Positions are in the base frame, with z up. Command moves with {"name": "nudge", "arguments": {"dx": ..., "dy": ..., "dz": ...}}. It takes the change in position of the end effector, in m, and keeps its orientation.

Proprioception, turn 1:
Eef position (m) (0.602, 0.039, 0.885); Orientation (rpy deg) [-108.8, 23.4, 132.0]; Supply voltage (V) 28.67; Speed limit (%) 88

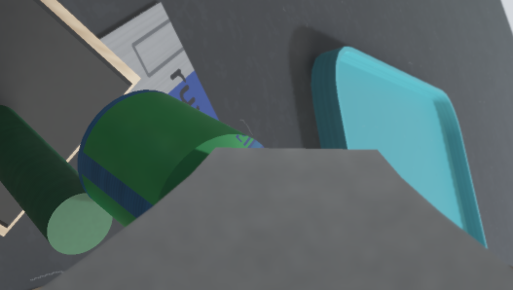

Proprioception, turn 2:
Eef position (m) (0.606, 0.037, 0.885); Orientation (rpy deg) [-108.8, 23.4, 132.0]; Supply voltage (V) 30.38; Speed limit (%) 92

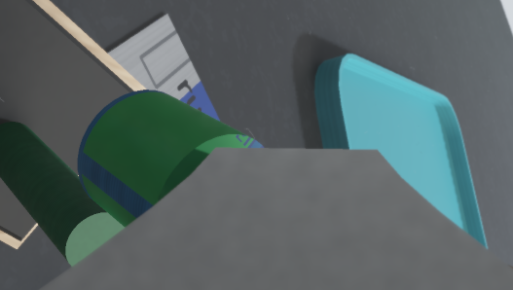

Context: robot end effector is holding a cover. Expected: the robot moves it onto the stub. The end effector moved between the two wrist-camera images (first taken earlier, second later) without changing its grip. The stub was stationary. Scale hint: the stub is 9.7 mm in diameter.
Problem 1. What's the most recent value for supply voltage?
30.38 V
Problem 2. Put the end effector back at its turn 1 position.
{"name": "nudge", "arguments": {"dx": -0.004, "dy": 0.002, "dz": 0.000}}
